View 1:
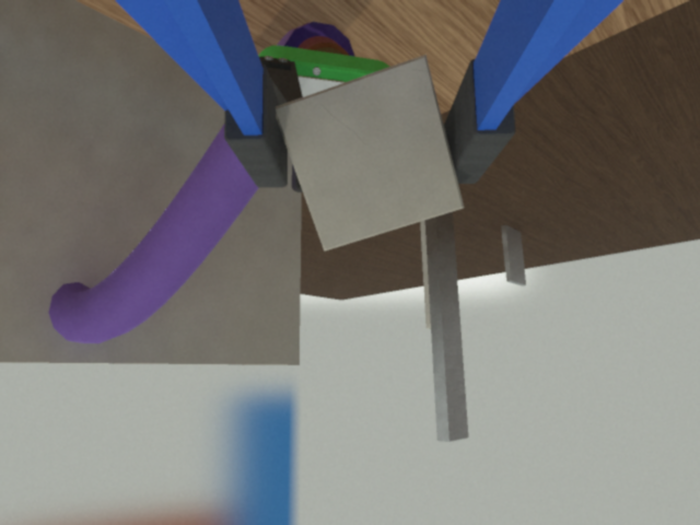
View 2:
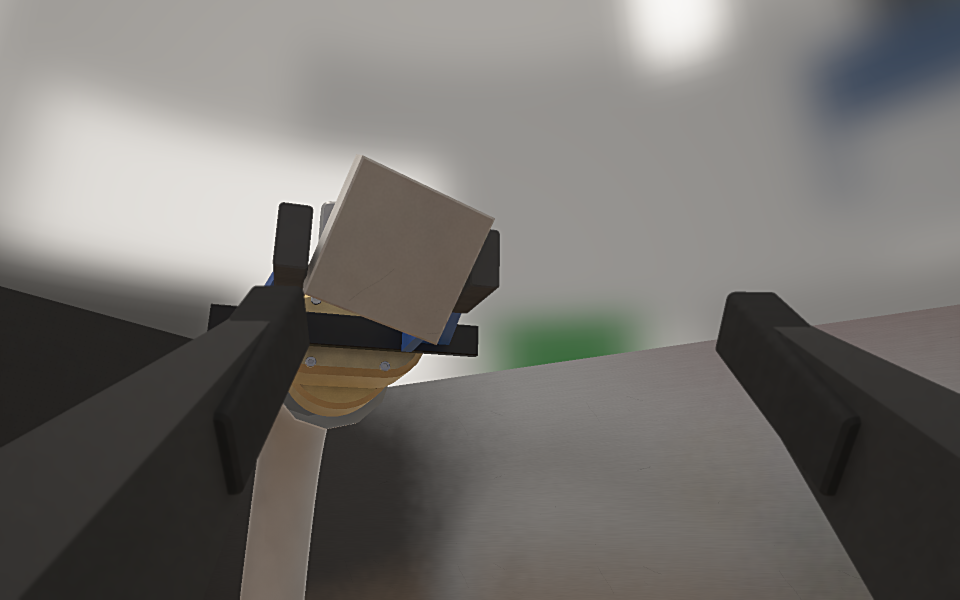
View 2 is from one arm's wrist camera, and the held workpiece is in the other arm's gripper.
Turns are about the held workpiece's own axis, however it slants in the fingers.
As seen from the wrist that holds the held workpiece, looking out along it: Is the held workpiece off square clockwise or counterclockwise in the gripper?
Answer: Counterclockwise

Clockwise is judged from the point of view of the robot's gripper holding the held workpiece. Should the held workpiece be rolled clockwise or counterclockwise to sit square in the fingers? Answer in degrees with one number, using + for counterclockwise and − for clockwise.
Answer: -17
